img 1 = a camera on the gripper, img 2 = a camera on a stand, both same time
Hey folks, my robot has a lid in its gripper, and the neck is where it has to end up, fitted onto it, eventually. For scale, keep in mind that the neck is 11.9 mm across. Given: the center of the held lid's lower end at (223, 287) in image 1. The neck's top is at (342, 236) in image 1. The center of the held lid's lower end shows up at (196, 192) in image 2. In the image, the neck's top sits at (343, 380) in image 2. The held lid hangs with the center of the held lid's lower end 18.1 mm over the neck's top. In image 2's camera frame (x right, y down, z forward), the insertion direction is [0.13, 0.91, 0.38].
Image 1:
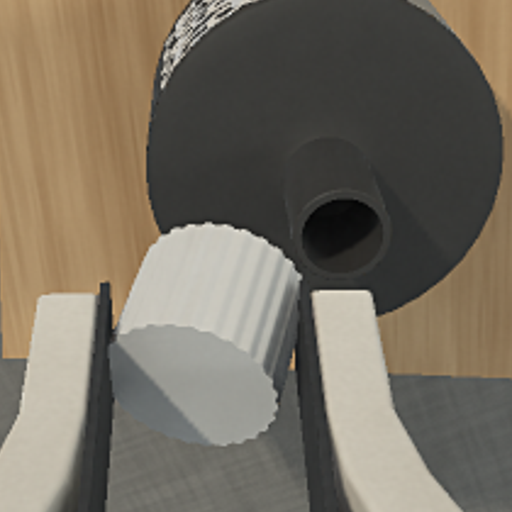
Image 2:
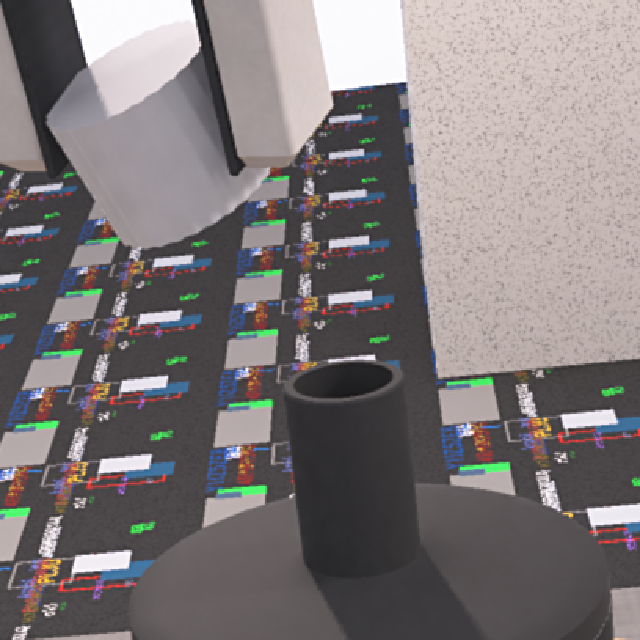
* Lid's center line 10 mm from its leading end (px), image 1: (199, 357)
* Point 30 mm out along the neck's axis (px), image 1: (378, 364)
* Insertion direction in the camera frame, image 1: [0.00, -0.48, 0.88]
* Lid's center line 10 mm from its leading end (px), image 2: (146, 109)
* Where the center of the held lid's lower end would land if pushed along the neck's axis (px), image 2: (219, 366)
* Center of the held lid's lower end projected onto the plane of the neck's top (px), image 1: (220, 218)
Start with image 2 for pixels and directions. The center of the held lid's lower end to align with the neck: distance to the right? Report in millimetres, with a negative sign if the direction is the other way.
+12
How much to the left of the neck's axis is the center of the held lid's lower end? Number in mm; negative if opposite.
+12
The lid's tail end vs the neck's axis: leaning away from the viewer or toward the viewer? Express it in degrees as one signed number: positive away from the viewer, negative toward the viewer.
-10.2
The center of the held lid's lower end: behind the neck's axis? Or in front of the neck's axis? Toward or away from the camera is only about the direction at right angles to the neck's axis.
Behind
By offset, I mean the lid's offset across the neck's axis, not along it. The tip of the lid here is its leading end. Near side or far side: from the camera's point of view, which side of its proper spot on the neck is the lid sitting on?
Far side
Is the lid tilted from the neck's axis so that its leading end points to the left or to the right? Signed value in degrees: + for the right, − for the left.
+21.5
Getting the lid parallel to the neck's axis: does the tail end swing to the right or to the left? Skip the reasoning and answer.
Right
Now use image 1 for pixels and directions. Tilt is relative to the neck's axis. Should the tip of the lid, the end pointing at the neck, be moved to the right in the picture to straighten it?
No
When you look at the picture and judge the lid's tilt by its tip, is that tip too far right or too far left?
The tip is too far right.
